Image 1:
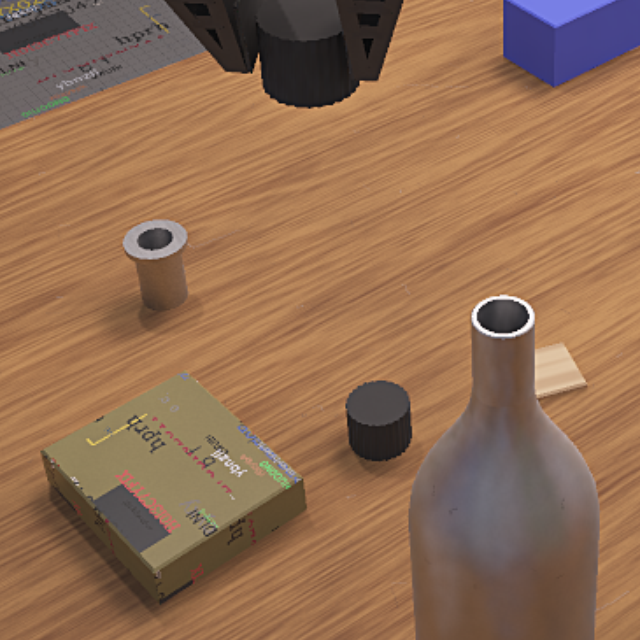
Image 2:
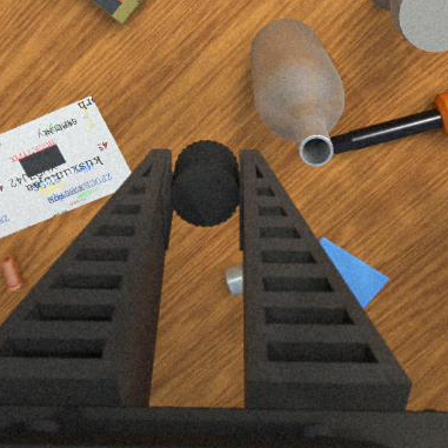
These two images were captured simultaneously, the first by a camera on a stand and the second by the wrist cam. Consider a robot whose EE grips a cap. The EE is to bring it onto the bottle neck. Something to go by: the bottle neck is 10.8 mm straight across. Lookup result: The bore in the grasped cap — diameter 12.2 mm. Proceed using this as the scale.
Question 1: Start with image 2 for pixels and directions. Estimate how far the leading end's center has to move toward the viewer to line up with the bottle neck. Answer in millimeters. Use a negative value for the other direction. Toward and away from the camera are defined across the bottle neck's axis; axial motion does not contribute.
-17
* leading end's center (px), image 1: (311, 80)
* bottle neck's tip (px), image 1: (502, 316)
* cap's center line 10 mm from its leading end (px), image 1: (307, 27)
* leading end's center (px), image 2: (206, 169)
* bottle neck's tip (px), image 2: (316, 151)
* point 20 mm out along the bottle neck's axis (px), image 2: (326, 183)
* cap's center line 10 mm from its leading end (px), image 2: (205, 190)
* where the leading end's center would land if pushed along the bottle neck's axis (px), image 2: (212, 112)
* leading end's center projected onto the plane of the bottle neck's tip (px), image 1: (328, 254)
